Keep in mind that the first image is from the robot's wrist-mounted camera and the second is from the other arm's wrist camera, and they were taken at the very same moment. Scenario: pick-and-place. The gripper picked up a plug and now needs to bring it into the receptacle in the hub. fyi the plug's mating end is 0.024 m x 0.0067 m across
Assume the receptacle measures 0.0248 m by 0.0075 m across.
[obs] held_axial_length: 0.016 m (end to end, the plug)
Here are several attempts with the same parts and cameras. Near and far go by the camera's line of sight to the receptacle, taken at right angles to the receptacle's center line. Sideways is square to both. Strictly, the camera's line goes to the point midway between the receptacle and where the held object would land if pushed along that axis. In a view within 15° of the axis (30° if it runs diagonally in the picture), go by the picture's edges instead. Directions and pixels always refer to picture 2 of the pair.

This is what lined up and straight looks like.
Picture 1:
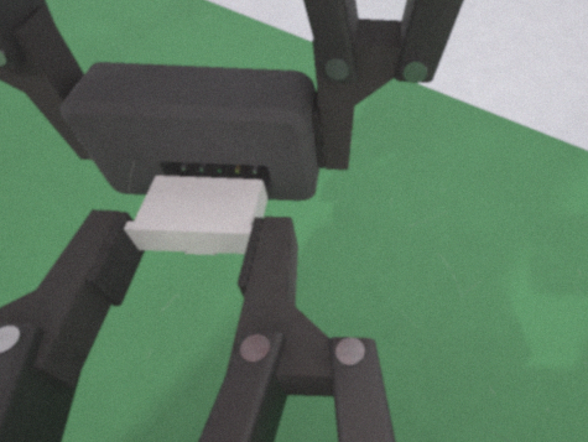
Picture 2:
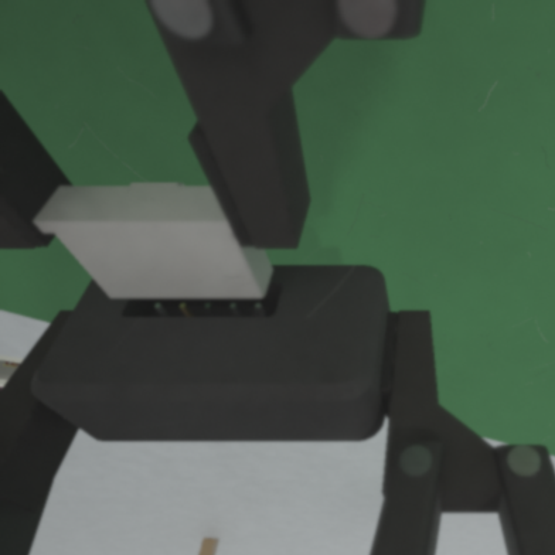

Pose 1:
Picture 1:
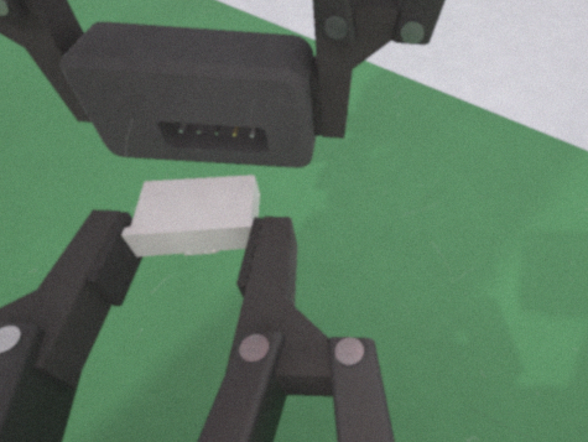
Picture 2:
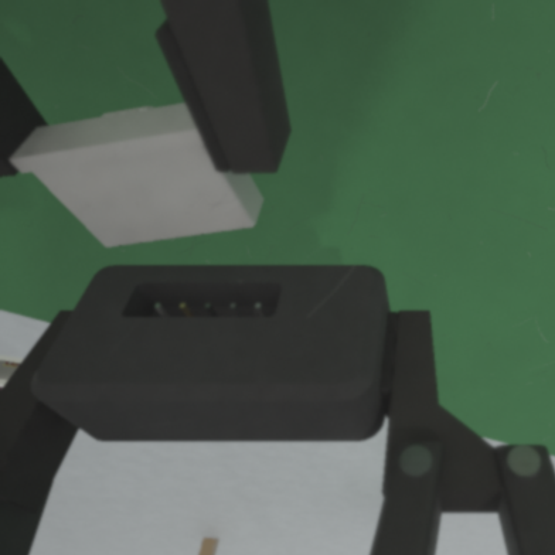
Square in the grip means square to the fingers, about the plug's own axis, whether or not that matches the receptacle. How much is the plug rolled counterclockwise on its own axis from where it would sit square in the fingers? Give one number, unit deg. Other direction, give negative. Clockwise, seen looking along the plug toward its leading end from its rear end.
0

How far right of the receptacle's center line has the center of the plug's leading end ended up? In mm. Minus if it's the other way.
4

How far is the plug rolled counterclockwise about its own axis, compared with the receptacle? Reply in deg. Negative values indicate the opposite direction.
1
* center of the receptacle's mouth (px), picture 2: (204, 299)
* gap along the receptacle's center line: 12 mm
